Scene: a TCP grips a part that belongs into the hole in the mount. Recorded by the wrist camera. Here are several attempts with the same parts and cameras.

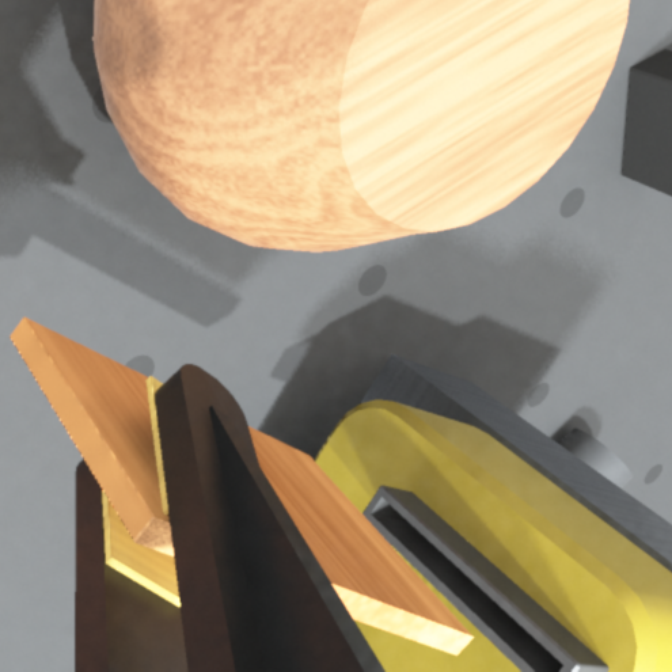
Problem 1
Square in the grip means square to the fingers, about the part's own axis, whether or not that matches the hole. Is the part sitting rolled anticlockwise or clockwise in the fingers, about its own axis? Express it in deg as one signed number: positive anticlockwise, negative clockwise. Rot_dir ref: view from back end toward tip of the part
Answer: 13
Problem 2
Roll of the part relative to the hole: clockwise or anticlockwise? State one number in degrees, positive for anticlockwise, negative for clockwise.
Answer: -3
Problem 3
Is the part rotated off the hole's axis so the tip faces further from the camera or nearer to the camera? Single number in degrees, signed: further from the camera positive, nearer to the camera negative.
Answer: 3
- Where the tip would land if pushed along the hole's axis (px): (460, 560)

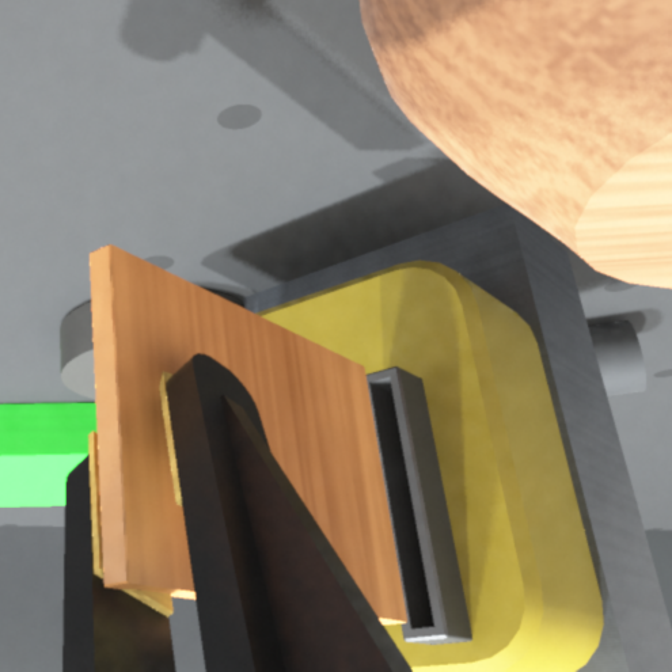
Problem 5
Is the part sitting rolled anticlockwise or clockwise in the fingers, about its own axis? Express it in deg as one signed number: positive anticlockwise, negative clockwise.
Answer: -25
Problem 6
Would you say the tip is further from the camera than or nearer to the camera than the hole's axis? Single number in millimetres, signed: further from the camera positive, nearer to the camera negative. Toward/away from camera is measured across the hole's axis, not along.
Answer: 0.0
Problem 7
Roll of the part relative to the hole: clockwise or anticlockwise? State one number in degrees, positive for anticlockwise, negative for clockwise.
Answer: 0
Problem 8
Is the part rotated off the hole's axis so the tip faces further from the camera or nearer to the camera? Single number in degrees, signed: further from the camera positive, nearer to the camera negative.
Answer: 0
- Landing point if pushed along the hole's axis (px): (400, 497)

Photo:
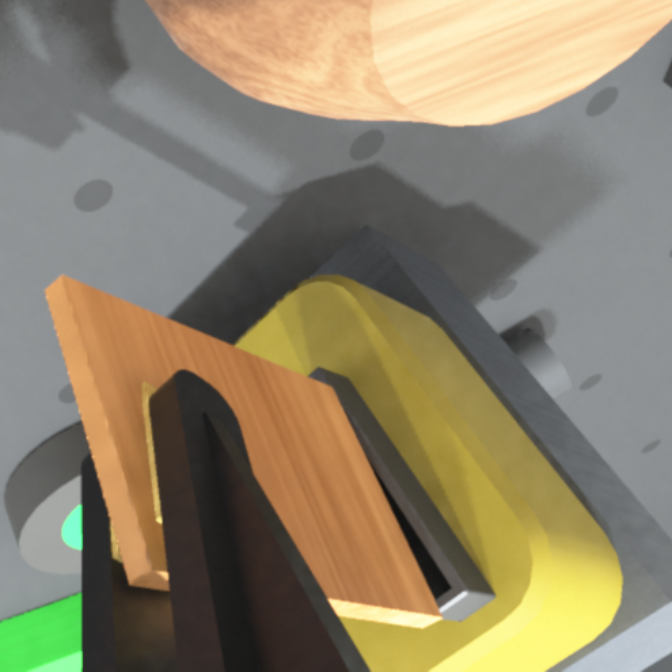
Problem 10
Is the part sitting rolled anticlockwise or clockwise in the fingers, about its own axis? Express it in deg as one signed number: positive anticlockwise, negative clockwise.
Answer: -7
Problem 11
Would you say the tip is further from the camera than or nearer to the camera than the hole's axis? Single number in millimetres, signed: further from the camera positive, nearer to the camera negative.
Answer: -1.9
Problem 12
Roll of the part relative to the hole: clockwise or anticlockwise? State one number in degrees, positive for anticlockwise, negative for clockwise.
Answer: -7
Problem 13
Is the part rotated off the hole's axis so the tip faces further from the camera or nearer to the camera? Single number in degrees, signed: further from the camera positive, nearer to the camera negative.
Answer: 1
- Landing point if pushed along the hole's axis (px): (377, 499)

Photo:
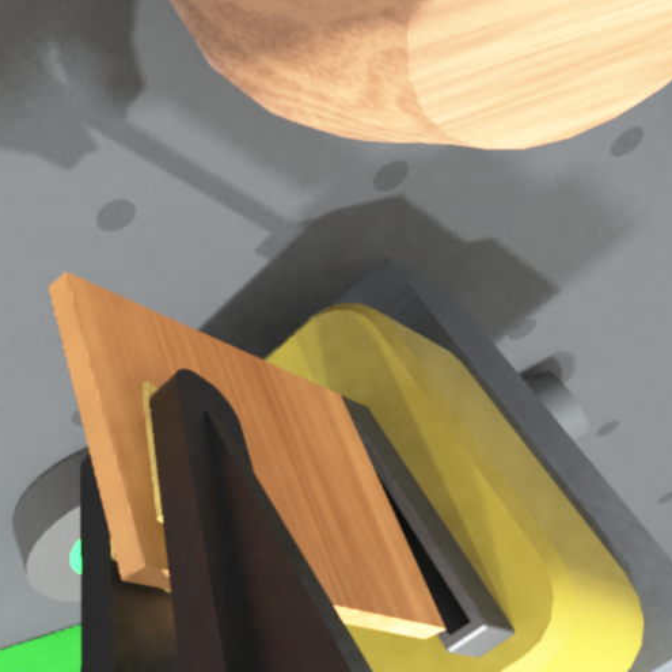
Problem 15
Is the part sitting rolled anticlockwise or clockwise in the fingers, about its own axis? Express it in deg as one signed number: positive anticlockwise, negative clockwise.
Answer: -8
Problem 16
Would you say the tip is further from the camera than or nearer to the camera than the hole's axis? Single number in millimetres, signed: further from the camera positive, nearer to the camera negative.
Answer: 0.0
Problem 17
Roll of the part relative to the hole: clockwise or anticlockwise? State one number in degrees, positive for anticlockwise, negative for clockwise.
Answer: -8
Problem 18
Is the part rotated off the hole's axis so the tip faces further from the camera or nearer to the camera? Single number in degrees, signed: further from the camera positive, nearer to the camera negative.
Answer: 0
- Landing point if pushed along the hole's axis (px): (387, 510)

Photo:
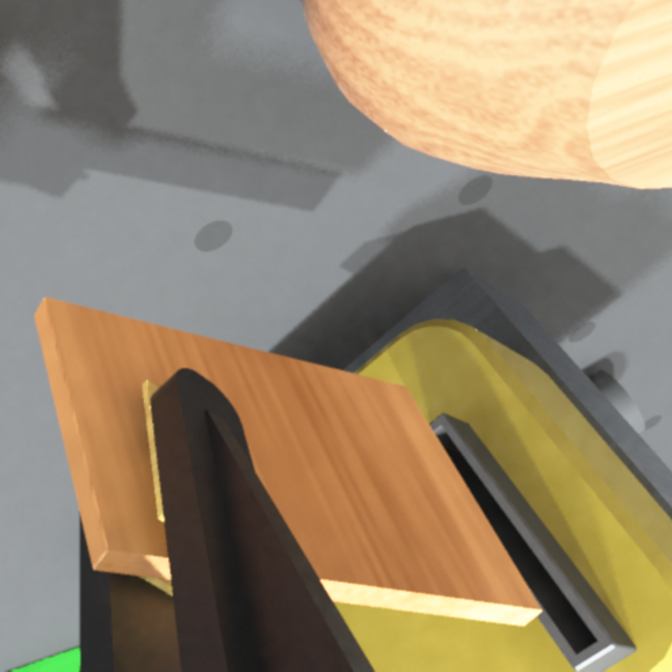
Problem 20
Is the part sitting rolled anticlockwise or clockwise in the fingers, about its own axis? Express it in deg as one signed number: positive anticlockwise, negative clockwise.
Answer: -1
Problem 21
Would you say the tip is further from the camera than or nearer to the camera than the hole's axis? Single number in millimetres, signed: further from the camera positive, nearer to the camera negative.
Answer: -2.3
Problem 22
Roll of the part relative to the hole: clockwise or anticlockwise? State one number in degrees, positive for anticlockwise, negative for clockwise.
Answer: 0
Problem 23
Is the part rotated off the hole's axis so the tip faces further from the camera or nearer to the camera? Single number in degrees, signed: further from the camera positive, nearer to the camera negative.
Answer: -17
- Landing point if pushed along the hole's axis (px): (522, 516)

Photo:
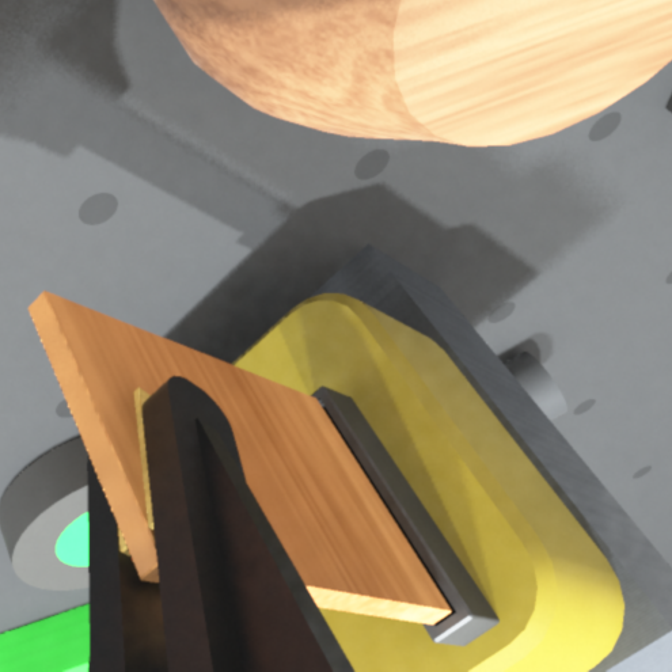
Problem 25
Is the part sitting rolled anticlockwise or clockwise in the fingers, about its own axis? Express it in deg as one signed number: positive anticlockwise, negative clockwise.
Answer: 0
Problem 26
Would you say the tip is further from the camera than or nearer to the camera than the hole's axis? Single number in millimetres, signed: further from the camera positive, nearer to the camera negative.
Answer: 0.0
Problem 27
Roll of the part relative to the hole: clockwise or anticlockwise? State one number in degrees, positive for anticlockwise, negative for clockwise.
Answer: 0
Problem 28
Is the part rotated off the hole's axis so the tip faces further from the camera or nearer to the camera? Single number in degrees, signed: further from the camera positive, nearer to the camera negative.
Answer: 0
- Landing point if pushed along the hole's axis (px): (372, 503)

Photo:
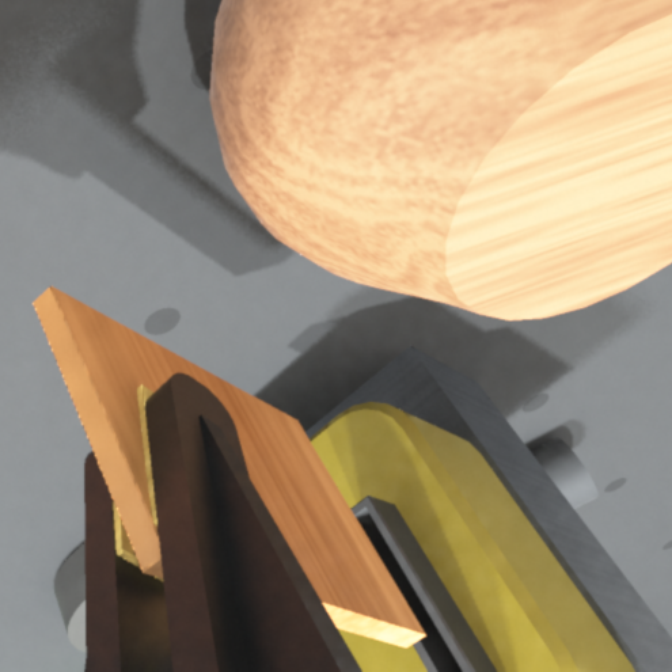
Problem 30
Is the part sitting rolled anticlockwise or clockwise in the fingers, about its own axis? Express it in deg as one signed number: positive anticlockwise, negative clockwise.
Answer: 0
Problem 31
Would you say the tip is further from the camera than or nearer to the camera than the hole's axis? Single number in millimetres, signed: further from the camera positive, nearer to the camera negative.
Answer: -0.4
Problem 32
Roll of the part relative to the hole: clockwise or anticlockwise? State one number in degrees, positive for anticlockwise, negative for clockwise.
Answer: 1
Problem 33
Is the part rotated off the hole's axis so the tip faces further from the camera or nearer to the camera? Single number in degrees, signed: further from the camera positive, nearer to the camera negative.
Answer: 5
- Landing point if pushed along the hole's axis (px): (427, 549)

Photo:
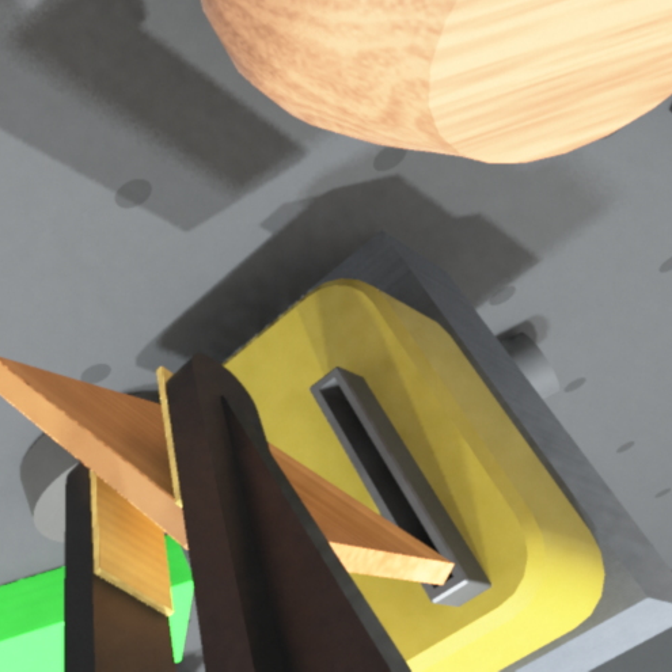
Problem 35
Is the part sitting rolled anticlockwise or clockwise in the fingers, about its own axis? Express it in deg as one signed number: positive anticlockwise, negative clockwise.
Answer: 24
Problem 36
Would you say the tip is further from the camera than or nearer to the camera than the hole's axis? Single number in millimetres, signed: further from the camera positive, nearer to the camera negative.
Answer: -2.0
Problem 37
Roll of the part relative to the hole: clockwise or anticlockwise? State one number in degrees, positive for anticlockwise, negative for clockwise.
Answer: 27
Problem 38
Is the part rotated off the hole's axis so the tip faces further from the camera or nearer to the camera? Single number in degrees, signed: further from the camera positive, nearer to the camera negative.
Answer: 2
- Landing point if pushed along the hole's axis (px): (383, 513)
